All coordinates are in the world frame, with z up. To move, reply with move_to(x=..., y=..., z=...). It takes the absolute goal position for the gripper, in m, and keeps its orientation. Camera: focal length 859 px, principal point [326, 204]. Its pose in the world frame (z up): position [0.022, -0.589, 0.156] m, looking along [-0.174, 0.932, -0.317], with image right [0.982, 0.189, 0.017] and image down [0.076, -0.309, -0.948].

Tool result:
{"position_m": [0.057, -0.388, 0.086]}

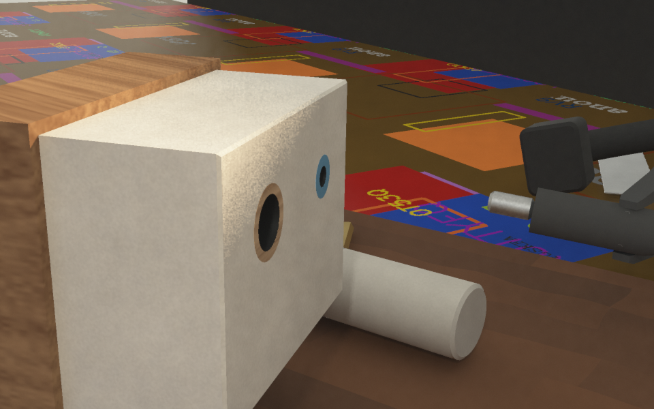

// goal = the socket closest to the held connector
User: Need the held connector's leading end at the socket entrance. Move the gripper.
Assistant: move_to(x=0.014, y=-0.383, z=0.088)
